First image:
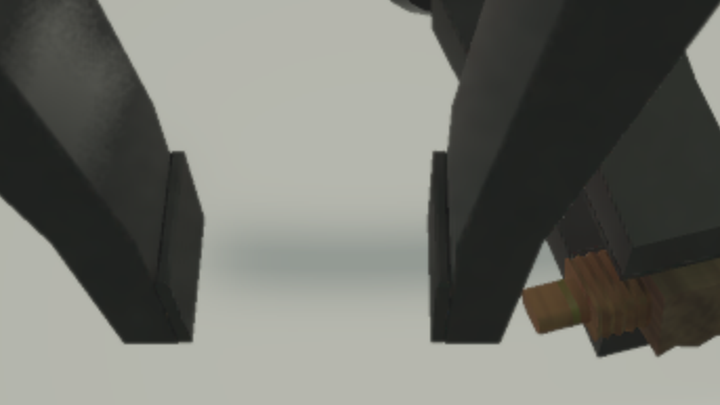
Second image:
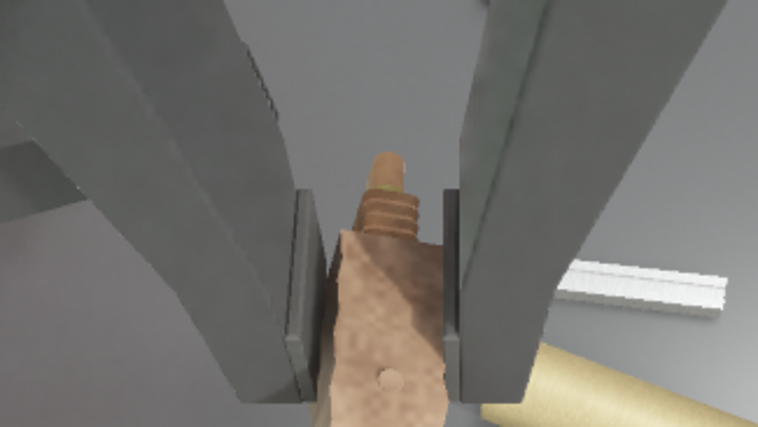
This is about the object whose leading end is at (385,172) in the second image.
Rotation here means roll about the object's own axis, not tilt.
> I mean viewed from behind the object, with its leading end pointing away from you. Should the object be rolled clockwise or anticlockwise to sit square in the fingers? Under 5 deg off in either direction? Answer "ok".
anticlockwise
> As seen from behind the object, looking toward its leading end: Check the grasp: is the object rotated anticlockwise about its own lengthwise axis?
no
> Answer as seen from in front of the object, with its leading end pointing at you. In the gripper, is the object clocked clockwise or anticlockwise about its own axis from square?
anticlockwise
